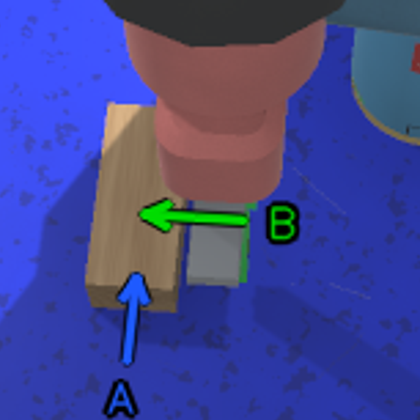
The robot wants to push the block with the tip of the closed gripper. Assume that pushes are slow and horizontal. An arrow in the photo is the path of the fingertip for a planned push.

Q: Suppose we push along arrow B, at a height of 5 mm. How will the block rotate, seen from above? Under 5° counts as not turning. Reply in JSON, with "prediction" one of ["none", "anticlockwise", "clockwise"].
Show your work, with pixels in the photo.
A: The push goes from [243, 220] to [145, 214].
In the photo, it goes mostly left.
The center of mass is at [142, 207]. Projected to the push's height, it's at [143, 214].
The push's line passes through the center of mass.
Pushing left, through the center of mass, slides it with almost no turn.
Answer: {"prediction": "none"}
